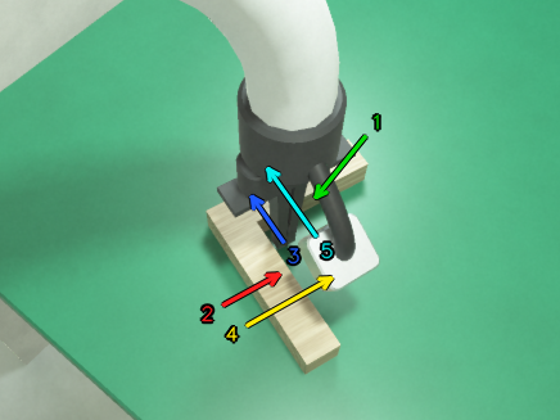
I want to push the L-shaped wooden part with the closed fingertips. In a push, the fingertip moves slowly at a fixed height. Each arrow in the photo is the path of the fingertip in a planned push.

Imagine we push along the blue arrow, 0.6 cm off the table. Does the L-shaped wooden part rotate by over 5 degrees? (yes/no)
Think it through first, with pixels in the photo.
The push goes from (283, 241) to (252, 197).
In the photo, it goes mostly up.
The center of mass is at (284, 239).
The push's line passes through the center of mass.
Pushing up, through the center of mass, slides it with almost no turn.
Answer: no
